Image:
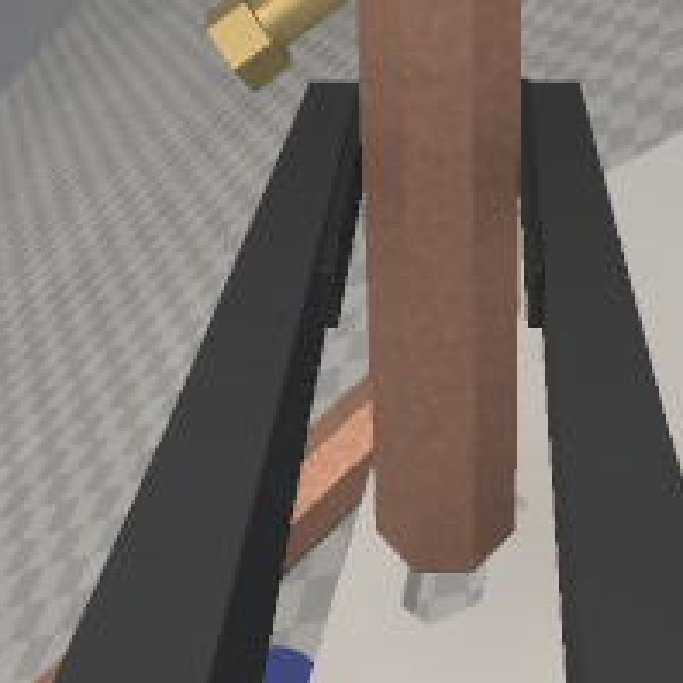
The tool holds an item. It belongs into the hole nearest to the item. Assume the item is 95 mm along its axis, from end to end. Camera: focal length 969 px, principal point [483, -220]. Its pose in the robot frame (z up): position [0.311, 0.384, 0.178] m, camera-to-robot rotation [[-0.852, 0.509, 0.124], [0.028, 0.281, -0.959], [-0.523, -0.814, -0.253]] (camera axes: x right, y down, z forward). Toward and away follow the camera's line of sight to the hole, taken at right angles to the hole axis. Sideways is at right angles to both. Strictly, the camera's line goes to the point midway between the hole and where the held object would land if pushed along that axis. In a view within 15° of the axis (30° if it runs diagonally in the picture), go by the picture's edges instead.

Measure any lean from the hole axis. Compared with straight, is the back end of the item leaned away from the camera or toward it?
Toward the camera

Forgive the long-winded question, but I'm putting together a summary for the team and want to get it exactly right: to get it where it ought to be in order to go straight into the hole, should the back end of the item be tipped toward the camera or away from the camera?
Away

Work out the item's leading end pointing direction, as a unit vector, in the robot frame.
[0.52, 0.03, -0.85]

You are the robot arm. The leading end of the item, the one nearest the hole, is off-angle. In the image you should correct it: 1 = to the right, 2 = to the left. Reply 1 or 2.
1

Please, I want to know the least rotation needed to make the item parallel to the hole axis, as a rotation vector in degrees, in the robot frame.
[12, 31, 8]
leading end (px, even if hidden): [446, 507]
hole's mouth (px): [464, 550]
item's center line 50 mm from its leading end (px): [443, 194]
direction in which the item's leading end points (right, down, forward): [0.00, 0.97, 0.25]
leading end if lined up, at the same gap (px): [441, 511]
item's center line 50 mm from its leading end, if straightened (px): [260, 194]
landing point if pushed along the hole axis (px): [470, 546]
